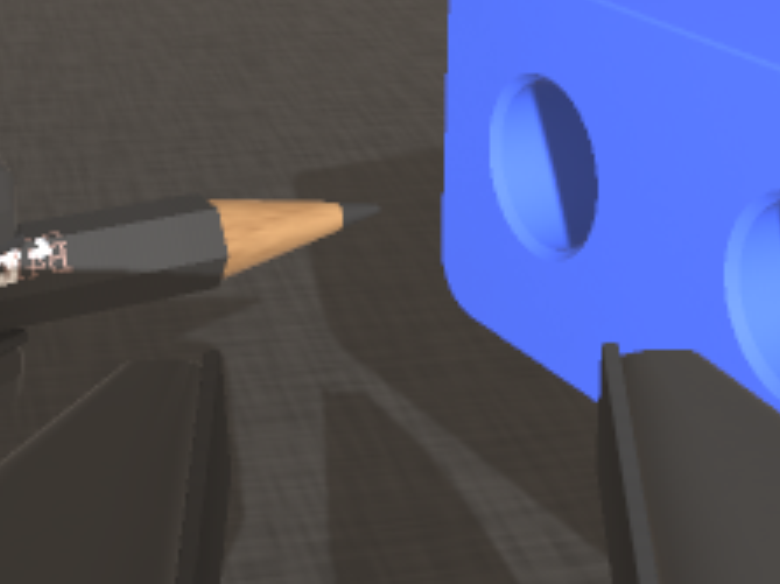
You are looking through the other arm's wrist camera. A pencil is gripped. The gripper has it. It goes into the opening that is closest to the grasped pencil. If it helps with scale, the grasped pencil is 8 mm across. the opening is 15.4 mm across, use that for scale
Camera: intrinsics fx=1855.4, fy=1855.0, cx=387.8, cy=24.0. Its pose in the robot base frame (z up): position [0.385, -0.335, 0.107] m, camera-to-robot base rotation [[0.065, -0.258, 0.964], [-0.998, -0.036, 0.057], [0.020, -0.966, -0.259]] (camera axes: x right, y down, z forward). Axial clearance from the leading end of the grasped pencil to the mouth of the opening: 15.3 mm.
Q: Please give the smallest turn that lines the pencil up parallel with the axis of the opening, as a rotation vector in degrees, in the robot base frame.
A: [0, 0, 0]
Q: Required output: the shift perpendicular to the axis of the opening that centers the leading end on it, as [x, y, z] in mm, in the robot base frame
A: [-2.1, -1.4, 2.1]
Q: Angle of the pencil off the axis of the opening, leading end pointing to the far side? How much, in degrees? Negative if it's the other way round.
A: 0.0
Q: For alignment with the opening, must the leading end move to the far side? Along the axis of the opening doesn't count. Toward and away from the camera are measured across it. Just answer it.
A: No
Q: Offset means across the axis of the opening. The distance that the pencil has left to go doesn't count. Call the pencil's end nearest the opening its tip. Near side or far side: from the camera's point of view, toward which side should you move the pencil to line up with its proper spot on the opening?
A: Near side
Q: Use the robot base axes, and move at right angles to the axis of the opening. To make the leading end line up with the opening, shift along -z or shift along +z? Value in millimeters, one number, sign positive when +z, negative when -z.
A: +2
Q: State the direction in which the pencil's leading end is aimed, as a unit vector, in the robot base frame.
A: [0.56, -0.83, 0.00]
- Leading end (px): [377, 208]
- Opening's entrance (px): [541, 167]
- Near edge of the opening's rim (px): [589, 158]
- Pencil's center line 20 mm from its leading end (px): [163, 248]
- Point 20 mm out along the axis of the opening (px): [344, 203]
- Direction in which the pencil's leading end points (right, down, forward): [0.87, -0.11, 0.49]
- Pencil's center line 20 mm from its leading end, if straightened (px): [163, 248]
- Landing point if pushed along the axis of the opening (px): [524, 181]
